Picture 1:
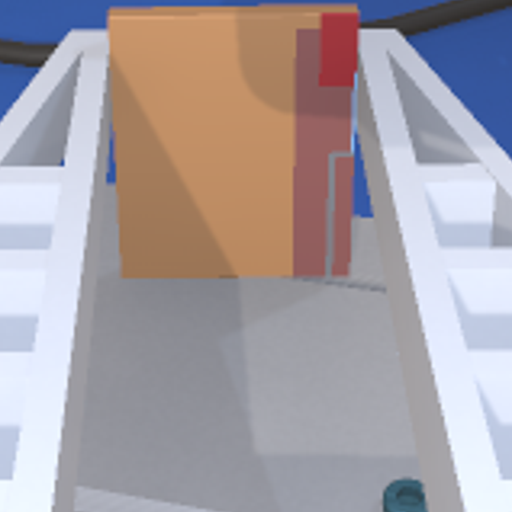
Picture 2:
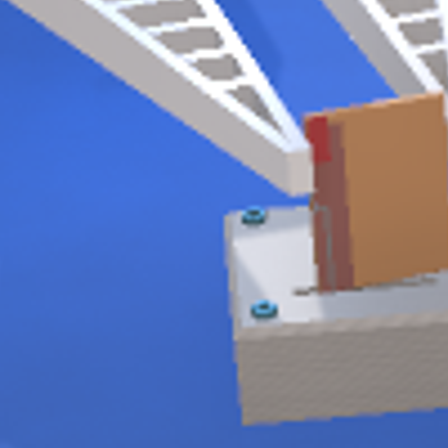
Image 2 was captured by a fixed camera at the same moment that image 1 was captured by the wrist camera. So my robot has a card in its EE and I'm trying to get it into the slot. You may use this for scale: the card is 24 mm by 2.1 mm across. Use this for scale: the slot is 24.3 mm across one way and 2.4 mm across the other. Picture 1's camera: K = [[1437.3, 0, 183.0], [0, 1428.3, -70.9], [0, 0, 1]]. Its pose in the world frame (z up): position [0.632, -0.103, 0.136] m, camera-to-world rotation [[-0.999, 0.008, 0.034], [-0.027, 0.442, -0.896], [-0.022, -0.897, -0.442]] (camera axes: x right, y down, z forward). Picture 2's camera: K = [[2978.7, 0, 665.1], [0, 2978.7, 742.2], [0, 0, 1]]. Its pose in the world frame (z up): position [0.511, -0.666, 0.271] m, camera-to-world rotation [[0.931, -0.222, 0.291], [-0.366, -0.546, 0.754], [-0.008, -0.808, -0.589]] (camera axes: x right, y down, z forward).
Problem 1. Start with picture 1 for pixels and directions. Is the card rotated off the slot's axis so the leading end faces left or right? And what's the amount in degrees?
0°
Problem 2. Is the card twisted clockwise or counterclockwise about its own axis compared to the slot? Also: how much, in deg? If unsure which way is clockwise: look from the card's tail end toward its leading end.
Counterclockwise, 13°
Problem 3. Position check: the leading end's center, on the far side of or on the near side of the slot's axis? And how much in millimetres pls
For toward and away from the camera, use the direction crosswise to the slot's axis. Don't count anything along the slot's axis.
Near side, 0.8 mm
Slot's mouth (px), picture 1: (272, 268)
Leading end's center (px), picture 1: (235, 272)
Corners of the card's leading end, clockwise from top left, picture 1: (122, 267), (347, 264), (349, 277), (121, 280)
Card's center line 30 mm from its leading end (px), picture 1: (233, 28)
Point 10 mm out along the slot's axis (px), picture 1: (273, 192)
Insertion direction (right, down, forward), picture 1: [0.02, 0.90, 0.44]
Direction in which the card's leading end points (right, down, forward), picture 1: [0.02, 0.90, 0.44]
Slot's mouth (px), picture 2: (365, 286)
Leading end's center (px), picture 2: (386, 279)
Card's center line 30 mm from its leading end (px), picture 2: (374, 115)
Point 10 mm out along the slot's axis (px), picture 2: (361, 233)
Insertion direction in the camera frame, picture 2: [0.01, 0.81, 0.59]
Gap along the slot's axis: 0.1 mm
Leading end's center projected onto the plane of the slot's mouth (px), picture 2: (386, 280)
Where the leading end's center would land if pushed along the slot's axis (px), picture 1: (235, 273)
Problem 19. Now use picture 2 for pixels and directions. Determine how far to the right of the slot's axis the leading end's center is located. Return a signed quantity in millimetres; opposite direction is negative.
3.7
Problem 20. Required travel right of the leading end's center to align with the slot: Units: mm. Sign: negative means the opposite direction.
-3.7
